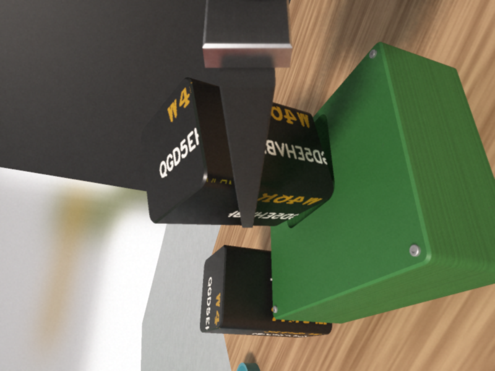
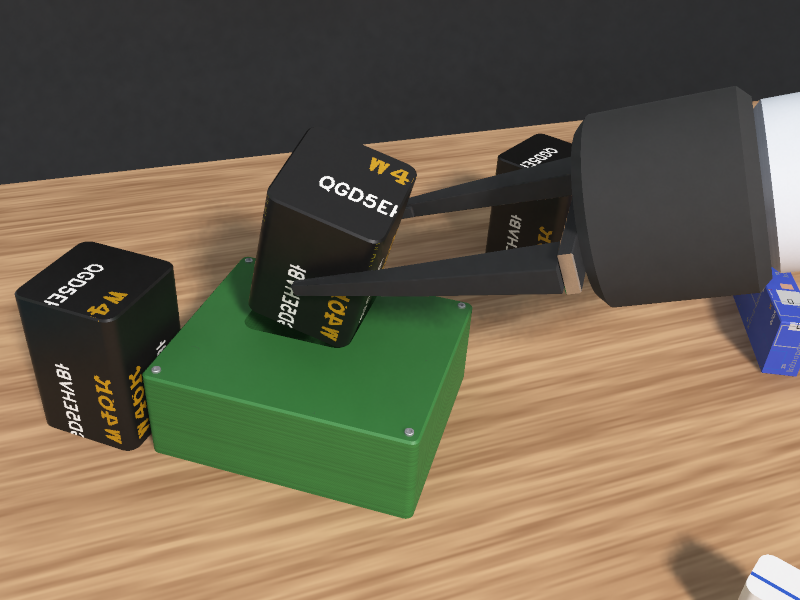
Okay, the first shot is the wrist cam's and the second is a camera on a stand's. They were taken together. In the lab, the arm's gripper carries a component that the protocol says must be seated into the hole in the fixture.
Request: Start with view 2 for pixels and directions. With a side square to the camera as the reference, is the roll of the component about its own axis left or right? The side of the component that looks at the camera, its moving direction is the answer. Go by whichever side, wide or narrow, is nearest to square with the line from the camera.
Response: Left

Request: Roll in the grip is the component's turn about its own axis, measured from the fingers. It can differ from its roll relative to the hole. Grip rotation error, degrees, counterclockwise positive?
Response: +2°

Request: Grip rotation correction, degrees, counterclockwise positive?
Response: -2°

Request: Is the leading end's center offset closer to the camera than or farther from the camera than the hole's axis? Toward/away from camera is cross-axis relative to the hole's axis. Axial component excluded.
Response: Closer

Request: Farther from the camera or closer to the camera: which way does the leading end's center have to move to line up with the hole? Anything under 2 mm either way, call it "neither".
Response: Farther

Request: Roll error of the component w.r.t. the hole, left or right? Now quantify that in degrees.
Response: 0°

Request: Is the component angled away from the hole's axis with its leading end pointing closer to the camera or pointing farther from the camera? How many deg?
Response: Farther, 18°

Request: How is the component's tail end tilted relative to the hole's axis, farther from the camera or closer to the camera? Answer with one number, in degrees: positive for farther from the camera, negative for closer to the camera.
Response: -18

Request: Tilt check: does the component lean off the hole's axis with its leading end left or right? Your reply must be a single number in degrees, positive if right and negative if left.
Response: -9

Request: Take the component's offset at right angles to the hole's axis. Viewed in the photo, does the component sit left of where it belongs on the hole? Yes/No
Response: No
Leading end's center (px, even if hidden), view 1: [290, 170]
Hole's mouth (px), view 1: [305, 172]
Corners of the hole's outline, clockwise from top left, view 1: [325, 109], [336, 194], [287, 231], [283, 157]
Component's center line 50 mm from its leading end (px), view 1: [218, 160]
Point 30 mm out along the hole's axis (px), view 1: [259, 163]
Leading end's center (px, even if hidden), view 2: [315, 291]
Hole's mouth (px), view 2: [312, 307]
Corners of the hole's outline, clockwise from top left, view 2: [283, 269], [380, 289], [345, 350], [239, 326]
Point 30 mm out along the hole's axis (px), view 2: [312, 256]
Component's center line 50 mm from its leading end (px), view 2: [333, 224]
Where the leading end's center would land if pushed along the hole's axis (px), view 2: [315, 311]
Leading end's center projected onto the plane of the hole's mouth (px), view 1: [308, 174]

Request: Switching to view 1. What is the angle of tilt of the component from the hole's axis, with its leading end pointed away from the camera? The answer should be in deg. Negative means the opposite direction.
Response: 20

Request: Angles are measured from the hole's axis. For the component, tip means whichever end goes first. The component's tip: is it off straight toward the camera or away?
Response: Away, by 20°.

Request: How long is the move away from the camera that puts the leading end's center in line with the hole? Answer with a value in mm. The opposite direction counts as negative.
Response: 3.4

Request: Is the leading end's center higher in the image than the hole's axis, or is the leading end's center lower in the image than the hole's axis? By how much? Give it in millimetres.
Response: Lower, 0.7 mm
